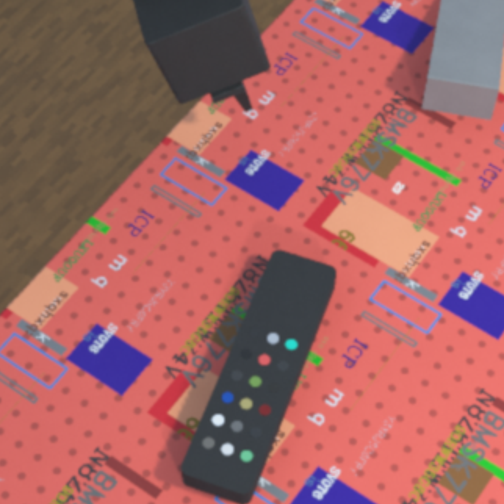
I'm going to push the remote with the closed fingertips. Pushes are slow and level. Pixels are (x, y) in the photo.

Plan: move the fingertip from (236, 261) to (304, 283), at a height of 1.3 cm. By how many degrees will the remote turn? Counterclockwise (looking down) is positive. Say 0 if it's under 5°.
-16

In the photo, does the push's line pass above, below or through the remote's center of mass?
Above it

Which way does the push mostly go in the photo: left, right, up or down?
right
